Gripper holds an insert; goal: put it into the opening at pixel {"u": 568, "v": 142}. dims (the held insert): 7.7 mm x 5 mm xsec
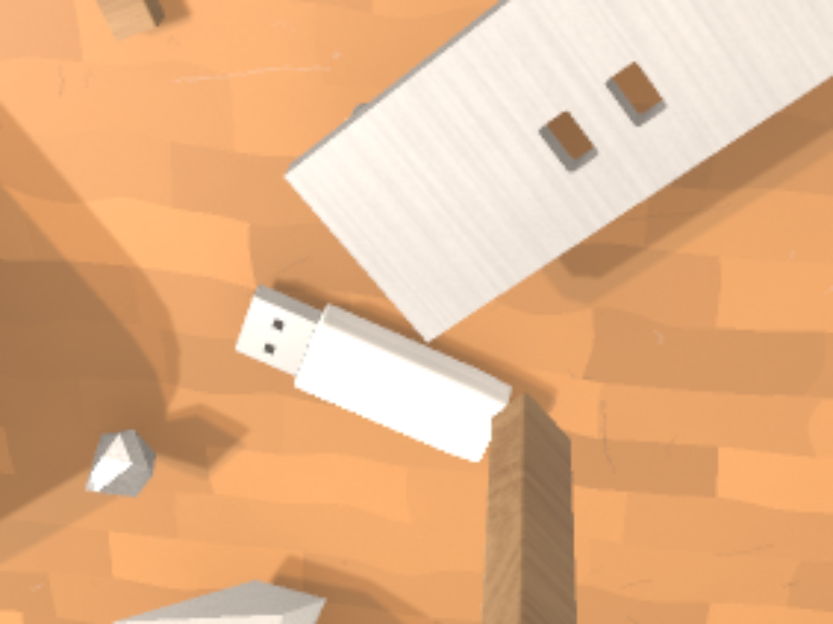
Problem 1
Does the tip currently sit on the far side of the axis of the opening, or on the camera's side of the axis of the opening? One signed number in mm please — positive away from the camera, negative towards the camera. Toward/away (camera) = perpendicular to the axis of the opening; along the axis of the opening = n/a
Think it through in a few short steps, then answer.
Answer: Tip at x=531, y=430, opening at x=568, y=142
Gap along the axis ≈ 82.8 mm
Pushed straight in, it lands at x=607, y=110
Its miss has a component of 40.9 px towards the camera
Scale that way ≈ 6.79 px/mm
Offset = 40.9 / 6.79 = 6.0 mm
Answer: -6.0
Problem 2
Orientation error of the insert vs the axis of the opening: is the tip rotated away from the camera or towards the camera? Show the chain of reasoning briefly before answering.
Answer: If it were straight, the insert would be seen about 34° from end-on
It's seen about 27° from end-on
Its rear end leans 34 - 27 = 7° towards the camera, so its tip points away from the camera
Answer: away
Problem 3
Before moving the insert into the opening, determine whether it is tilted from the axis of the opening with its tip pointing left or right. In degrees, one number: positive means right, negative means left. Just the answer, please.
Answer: -6
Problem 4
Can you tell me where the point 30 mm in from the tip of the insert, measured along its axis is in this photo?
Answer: x=529, y=581
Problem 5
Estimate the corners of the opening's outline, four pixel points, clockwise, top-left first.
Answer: x=536, y=130, x=566, y=109, x=600, y=154, x=570, y=174
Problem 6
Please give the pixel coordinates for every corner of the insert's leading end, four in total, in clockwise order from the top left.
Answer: x=489, y=419, x=525, y=390, x=572, y=441, x=536, y=468
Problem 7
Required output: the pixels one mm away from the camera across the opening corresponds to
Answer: 6.7
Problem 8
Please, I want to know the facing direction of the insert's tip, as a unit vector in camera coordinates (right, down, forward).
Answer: [0.04, -0.59, 0.81]
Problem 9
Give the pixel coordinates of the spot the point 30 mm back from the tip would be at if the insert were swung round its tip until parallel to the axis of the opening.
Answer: x=488, y=608
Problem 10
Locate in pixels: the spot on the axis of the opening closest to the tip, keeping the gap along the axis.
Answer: x=480, y=466
